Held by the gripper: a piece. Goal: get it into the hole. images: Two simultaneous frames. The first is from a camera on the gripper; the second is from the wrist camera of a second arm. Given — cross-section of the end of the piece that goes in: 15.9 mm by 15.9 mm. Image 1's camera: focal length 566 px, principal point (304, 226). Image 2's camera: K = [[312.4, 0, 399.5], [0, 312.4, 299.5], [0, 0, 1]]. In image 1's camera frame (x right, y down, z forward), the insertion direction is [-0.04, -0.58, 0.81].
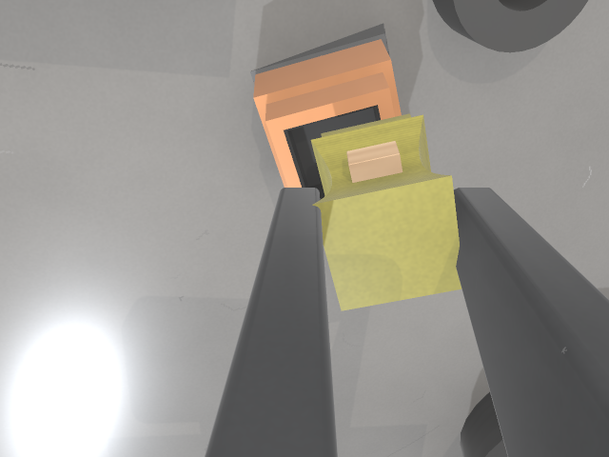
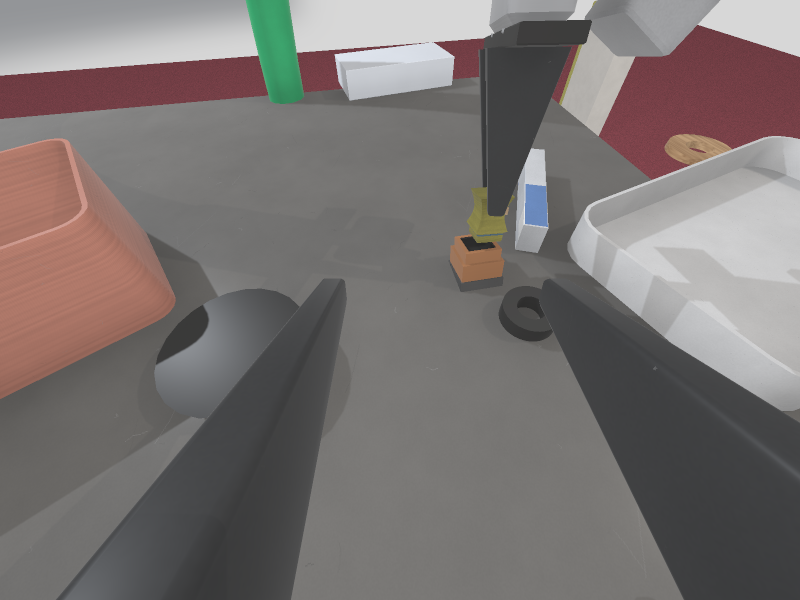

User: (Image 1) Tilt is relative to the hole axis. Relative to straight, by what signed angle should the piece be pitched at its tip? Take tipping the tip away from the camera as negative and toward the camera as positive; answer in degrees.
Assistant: +3°

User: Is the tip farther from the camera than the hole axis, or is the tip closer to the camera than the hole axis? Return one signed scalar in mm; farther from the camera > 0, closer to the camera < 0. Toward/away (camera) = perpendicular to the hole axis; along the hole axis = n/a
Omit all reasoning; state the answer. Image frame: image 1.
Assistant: -2.0

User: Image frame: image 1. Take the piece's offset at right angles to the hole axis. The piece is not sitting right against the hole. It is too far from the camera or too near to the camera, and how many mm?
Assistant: Too near to the camera, by 2.0 mm.

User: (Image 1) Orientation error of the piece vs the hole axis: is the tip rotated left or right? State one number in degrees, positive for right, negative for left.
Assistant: 1

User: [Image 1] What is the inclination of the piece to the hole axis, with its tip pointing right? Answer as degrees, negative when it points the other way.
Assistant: 1

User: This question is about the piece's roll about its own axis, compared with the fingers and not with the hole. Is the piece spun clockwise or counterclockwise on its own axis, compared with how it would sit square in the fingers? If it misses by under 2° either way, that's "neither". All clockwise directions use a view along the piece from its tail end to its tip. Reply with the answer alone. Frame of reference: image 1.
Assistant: Counterclockwise

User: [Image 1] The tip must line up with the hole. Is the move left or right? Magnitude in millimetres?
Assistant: Left, 5.7 mm
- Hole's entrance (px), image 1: (341, 158)
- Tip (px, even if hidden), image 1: (372, 161)
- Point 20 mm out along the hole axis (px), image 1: (351, 216)
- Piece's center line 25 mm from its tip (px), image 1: (389, 236)
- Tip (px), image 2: (484, 236)
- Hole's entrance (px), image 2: (477, 242)
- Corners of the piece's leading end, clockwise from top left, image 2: (469, 232), (491, 230), (500, 241), (477, 243)
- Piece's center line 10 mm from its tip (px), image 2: (487, 221)
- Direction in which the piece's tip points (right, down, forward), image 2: [0.01, 0.79, 0.61]
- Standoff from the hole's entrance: 7.1 mm
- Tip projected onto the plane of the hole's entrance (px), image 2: (483, 246)
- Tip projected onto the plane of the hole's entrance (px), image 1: (367, 143)
